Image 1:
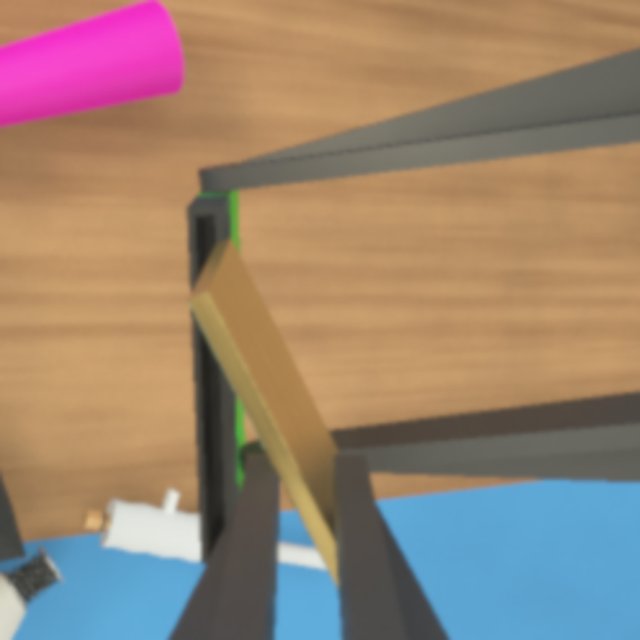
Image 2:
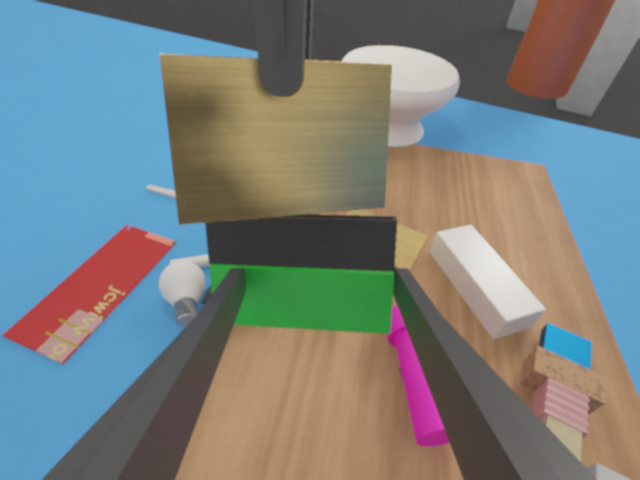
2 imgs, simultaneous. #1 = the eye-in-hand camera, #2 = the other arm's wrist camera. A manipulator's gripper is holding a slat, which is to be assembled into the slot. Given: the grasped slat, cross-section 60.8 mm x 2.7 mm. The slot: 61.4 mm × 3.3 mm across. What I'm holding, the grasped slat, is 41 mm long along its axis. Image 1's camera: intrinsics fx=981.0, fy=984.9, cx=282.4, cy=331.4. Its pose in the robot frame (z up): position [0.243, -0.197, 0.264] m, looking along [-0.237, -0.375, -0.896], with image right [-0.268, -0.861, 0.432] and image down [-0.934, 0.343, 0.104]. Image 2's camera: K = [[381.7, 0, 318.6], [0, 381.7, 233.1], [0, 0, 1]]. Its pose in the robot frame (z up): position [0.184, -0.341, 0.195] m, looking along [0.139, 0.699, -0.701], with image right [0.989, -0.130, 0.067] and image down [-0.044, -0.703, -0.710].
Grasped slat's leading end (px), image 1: (305, 403)
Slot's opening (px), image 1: (211, 393)
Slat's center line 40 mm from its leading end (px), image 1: (307, 504)
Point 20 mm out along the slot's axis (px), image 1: (199, 434)
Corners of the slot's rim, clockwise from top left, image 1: (194, 214), (214, 214), (226, 556), (207, 556)
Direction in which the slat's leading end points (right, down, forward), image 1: [0.02, -0.25, 0.97]
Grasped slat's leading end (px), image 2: (289, 214)
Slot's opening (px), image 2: (299, 215)
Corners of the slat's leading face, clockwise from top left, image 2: (178, 222), (380, 205), (384, 207), (178, 225)
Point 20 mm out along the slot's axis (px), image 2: (298, 155)
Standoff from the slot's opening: 4.6 mm
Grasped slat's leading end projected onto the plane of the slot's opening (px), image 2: (289, 229)
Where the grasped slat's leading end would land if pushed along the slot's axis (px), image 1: (305, 394)
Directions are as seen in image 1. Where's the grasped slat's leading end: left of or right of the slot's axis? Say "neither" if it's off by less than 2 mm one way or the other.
Right
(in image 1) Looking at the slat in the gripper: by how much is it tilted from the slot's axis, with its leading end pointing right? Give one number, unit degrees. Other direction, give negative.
0.0
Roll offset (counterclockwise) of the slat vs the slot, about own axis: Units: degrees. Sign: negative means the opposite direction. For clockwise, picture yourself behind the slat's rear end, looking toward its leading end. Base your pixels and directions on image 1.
25.1
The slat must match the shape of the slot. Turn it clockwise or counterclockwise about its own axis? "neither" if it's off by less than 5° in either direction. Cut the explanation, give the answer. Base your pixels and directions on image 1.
Clockwise
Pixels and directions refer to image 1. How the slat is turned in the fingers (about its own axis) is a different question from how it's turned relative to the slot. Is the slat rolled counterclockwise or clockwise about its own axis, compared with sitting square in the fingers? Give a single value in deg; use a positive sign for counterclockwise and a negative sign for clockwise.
25.1
